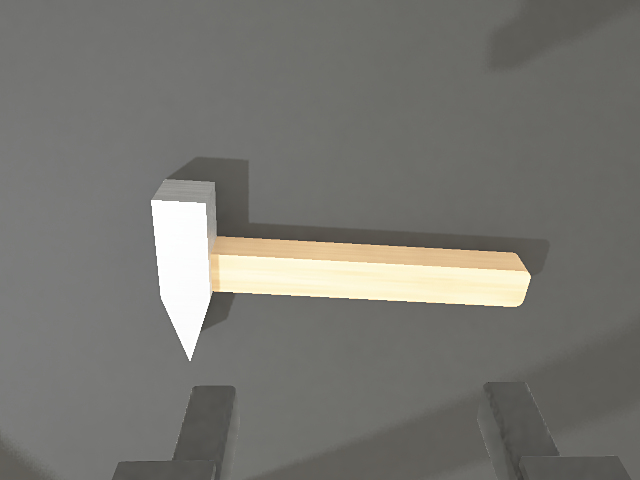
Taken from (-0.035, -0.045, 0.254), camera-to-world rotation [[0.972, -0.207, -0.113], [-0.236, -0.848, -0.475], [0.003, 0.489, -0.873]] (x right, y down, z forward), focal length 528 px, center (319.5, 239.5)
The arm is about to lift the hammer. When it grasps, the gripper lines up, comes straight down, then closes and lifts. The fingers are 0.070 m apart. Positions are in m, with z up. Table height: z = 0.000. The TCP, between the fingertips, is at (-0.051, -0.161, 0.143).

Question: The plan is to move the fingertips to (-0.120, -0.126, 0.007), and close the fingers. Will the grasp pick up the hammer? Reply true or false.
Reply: false

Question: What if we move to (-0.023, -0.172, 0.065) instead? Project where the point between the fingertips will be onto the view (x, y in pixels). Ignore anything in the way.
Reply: (417, 269)

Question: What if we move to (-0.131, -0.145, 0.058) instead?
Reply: (157, 258)

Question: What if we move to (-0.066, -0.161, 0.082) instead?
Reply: (312, 291)
